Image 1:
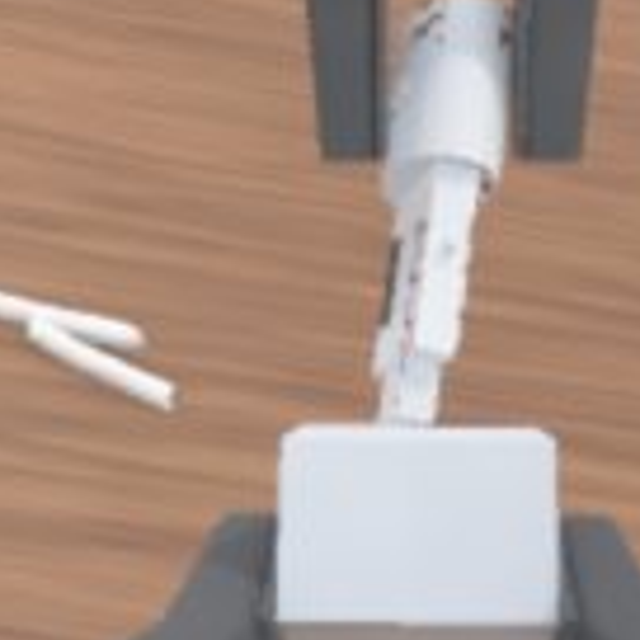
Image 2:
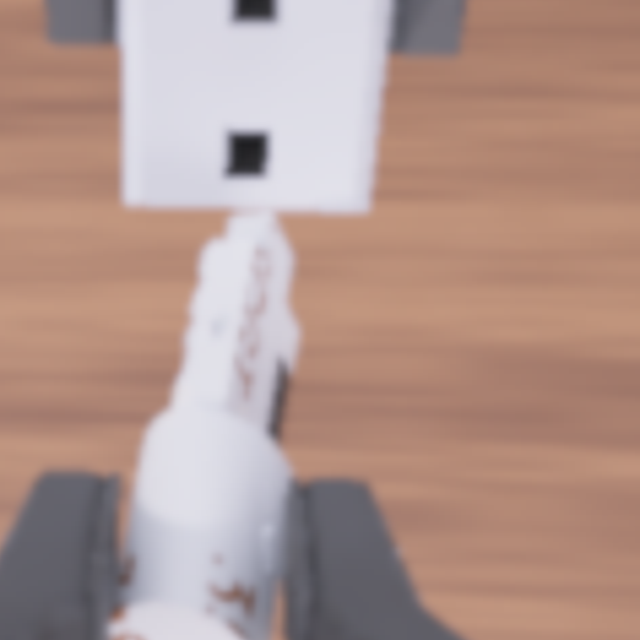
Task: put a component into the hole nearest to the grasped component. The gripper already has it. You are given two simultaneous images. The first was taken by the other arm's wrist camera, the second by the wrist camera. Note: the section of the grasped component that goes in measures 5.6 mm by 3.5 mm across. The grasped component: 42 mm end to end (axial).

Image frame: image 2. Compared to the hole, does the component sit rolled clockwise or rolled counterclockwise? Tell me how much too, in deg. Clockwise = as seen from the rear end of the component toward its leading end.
Unclear from this view: somewhere between 13 degrees counterclockwise and 41 degrees counterclockwise. A closer look or another angle would help.
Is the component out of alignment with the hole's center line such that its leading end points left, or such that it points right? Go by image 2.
right
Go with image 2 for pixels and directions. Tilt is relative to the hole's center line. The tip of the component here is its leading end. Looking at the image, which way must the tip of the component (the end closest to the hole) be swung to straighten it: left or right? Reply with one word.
left
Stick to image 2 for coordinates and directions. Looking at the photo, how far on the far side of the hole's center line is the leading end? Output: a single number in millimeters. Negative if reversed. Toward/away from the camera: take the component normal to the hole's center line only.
1
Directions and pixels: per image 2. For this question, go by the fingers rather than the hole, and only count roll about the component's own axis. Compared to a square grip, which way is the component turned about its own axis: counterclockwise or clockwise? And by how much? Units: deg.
Can't tell exactly from this view: somewhere between 0 degrees and 28 degrees counterclockwise. I'd look again from closer, or from another side.
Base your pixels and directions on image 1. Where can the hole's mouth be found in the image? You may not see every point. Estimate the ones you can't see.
x=419, y=507
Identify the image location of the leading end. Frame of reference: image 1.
x=404, y=426
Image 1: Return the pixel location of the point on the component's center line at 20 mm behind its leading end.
x=432, y=228
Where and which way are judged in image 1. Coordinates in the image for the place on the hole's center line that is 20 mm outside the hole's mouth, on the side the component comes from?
x=420, y=302
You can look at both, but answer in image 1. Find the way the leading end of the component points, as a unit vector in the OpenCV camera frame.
[-0.14, 0.94, -0.32]
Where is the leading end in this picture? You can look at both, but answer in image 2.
x=262, y=236
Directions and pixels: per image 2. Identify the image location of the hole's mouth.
x=247, y=154
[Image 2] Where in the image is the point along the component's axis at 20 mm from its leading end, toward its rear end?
x=228, y=424
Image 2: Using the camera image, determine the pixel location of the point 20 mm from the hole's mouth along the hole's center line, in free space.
x=244, y=337
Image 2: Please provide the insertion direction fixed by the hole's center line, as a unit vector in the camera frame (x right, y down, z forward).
[0.02, -0.76, 0.65]
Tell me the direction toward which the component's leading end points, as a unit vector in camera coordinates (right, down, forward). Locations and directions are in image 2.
[0.15, -0.73, 0.66]
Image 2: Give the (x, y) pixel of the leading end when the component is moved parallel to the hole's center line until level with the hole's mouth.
x=263, y=164
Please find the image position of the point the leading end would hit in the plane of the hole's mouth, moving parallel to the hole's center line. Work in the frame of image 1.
x=404, y=511
